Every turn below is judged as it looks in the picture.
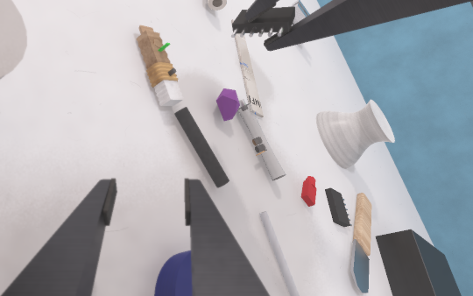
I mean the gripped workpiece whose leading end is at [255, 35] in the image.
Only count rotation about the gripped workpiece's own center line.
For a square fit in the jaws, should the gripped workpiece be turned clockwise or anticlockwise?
Anticlockwise
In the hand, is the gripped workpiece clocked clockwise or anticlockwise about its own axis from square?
Clockwise
